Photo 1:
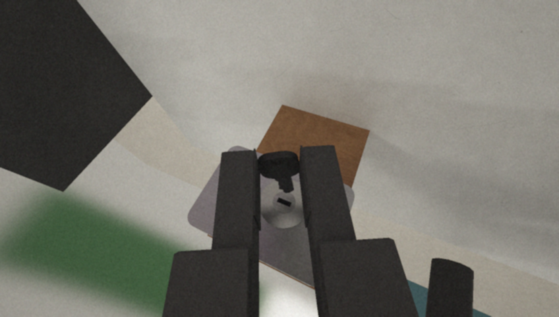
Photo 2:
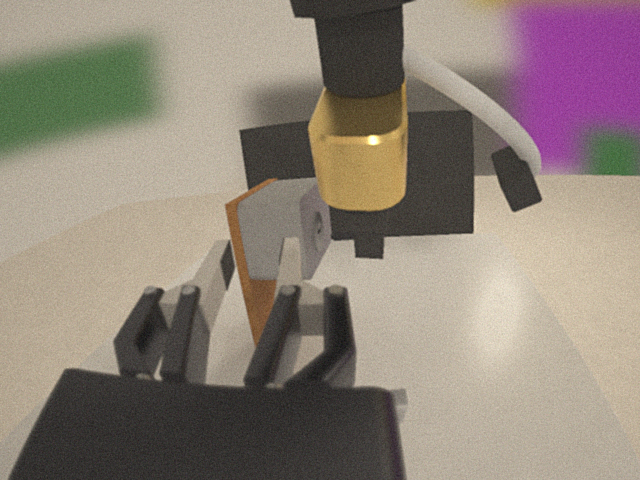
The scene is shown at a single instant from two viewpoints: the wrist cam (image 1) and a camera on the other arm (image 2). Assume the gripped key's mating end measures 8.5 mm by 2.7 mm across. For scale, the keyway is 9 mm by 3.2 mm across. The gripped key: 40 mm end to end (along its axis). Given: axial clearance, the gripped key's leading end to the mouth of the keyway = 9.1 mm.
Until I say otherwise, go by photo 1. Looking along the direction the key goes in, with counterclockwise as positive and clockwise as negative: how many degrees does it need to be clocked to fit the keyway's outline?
-28°
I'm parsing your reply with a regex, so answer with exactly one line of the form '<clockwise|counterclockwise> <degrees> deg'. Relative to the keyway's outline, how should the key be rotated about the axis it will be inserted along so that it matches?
clockwise 28 deg
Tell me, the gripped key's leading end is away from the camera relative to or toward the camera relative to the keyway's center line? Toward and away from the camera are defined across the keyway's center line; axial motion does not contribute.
Away
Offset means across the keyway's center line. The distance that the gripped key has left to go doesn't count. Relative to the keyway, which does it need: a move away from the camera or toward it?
toward
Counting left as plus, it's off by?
-2.8 mm
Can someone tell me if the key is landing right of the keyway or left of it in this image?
It's landing right of it.
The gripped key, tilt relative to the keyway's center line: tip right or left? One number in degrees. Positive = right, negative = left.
+5
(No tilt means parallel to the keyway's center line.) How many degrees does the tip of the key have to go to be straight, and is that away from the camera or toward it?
3°, away from the camera
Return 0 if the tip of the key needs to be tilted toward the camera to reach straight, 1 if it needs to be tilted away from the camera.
1
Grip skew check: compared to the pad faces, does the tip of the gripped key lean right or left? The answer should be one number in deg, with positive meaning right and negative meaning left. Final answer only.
+7
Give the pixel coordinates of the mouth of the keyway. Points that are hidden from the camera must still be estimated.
(284, 202)
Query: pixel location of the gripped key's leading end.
(287, 190)
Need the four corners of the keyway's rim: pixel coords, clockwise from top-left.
(278, 197), (291, 202), (289, 207), (276, 201)
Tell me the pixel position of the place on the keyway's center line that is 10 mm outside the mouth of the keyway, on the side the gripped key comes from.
(283, 196)
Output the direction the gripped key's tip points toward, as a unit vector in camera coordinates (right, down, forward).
[0.16, 0.52, 0.84]
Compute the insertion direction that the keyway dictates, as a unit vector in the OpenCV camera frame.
[0.07, 0.48, 0.87]
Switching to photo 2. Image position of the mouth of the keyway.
(319, 231)
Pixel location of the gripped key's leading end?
(330, 236)
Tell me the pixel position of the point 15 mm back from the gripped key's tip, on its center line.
(349, 235)
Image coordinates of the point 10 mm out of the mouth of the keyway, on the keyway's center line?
(331, 230)
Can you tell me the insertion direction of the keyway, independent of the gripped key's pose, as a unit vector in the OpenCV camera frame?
[-0.97, 0.03, 0.23]
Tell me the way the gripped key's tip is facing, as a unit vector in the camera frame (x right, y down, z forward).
[-0.99, 0.06, 0.14]
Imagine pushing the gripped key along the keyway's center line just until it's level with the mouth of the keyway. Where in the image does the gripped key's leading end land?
(319, 236)
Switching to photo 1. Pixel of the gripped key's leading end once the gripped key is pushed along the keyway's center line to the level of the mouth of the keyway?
(287, 196)
